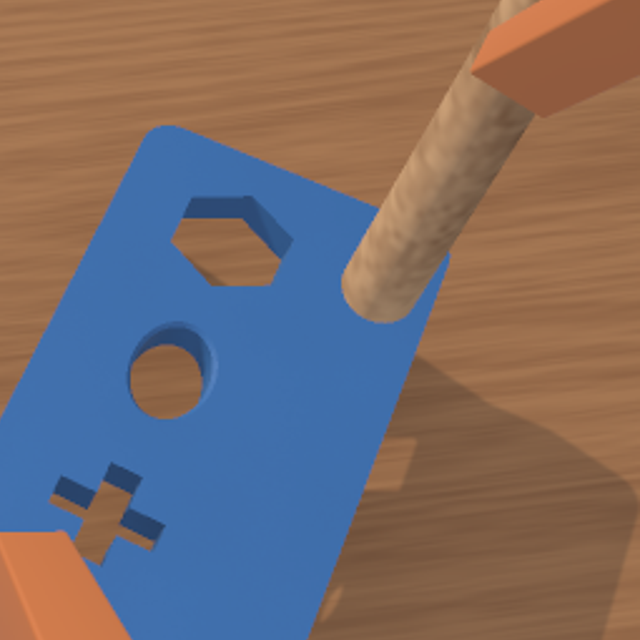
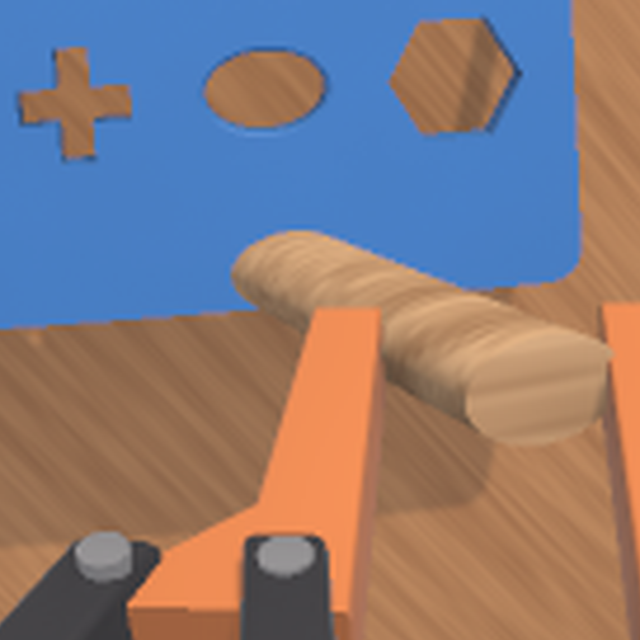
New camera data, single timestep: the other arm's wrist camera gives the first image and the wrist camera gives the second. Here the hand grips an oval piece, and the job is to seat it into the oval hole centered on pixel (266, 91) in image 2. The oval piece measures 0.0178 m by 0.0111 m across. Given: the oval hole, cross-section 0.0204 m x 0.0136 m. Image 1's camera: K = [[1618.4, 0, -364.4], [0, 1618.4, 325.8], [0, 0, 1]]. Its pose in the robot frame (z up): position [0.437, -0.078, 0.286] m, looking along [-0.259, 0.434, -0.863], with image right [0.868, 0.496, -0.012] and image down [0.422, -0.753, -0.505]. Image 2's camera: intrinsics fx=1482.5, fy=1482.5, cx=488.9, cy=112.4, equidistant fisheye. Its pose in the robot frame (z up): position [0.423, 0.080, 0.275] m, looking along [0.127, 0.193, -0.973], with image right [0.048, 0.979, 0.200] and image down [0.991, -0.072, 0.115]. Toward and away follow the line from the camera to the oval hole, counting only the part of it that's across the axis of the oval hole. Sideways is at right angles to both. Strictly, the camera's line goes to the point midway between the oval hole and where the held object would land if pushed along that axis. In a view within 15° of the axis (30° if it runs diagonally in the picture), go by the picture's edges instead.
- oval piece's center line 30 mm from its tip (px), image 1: (473, 131)
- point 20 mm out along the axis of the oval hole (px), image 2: (272, 105)
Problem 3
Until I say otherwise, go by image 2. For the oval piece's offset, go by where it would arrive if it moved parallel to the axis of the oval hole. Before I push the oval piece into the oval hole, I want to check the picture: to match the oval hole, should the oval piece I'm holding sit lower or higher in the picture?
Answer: higher
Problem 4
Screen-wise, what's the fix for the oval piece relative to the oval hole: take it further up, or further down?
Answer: Take it further up on the screen.
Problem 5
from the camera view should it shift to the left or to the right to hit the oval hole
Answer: to the left
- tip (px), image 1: (379, 287)
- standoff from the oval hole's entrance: 44.8 mm
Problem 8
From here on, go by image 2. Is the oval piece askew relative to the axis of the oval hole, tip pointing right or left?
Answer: left
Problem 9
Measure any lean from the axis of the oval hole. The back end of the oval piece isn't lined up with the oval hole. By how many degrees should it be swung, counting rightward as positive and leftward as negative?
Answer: -17°
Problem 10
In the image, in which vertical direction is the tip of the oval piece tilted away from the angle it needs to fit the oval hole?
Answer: Down
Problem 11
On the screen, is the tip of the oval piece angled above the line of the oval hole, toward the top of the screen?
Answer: No
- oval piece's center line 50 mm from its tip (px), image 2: (457, 348)
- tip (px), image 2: (292, 270)
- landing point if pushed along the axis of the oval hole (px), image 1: (281, 420)
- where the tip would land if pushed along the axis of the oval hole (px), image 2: (273, 212)
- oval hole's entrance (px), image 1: (172, 370)
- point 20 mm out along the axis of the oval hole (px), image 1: (204, 313)
